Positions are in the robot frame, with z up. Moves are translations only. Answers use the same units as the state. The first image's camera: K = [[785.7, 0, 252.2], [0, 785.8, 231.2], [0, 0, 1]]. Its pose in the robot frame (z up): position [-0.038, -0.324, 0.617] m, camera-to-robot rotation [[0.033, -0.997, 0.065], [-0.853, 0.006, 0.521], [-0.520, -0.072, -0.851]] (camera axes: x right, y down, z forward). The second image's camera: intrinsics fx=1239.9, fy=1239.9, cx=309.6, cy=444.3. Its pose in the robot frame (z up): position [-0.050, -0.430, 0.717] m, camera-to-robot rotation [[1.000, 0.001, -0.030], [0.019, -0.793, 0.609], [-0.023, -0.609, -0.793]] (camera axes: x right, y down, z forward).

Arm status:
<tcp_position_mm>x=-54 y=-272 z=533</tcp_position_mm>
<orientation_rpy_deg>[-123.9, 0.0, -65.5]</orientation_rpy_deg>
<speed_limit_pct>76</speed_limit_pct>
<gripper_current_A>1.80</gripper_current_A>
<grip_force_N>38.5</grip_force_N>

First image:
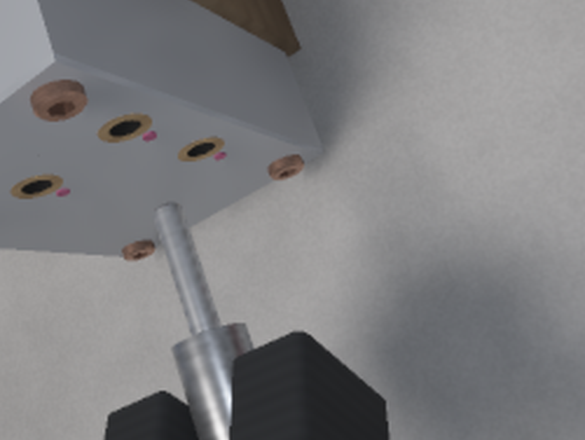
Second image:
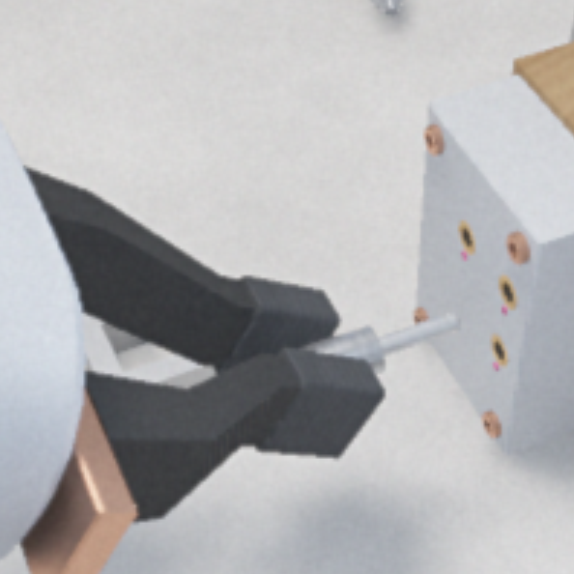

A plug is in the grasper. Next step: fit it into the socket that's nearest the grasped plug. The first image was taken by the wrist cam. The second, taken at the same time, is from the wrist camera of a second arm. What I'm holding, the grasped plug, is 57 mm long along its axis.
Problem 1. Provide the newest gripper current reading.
1.80 A
